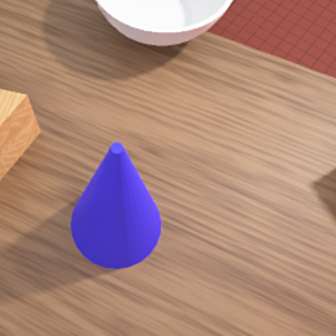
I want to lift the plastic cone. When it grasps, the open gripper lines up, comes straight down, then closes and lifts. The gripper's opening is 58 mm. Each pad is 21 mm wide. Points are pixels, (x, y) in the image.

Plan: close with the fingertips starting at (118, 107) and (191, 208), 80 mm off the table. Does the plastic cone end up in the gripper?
No.
